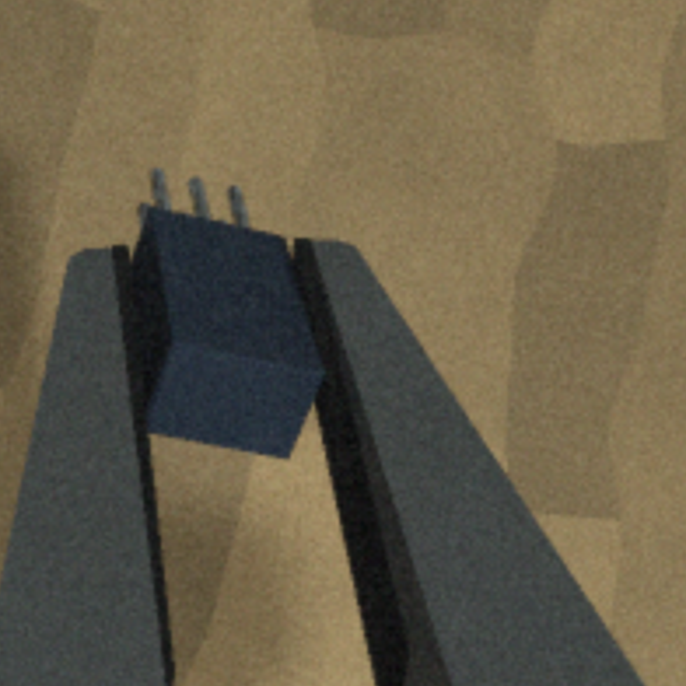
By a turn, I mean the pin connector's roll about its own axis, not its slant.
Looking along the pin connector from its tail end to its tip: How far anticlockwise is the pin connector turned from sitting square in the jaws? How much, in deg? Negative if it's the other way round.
-17
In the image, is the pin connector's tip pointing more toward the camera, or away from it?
away
